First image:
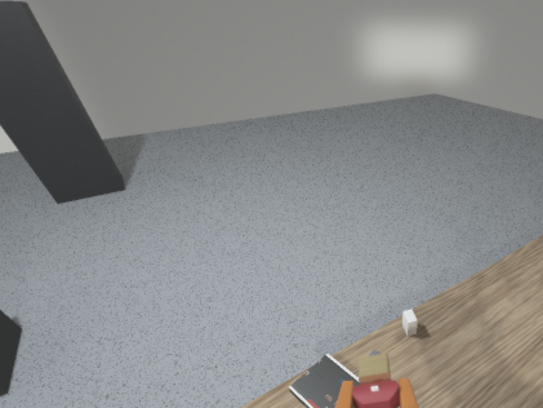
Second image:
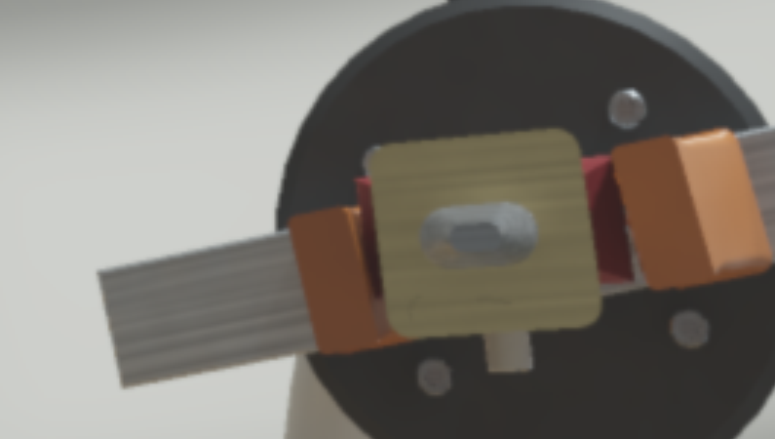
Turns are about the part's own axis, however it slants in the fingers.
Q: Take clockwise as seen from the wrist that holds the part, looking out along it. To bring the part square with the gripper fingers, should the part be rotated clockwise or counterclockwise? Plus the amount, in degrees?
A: Clockwise, 7.2°
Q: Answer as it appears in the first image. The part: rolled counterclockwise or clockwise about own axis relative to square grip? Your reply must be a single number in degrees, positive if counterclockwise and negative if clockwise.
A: 7.2
